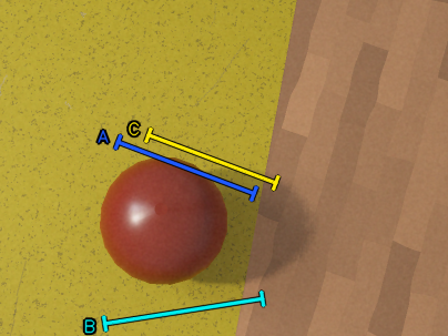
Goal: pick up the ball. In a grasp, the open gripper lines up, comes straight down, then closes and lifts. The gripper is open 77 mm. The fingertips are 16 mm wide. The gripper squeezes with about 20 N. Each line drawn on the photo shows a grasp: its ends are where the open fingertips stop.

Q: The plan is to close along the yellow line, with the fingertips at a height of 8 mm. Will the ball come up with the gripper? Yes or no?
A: No
